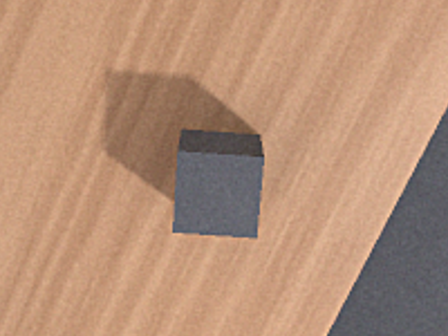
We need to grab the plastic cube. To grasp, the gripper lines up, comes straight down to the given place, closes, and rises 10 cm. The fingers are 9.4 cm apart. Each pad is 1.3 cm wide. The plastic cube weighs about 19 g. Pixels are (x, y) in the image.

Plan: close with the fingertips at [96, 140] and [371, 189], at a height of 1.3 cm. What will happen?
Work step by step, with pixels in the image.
Way in: clear.
The fingers overlap it by 1.4 cm from their tips.
Width at the pads: 2.7 cm
Once gripped, the pads press on it head-on.
Weight: about 19 g
Center of mass: [217, 181], 0.8 cm horizontally from the middle of where it's gripped
The pads can hold that.
Answer: It's held firmly, and lifts cleanly.
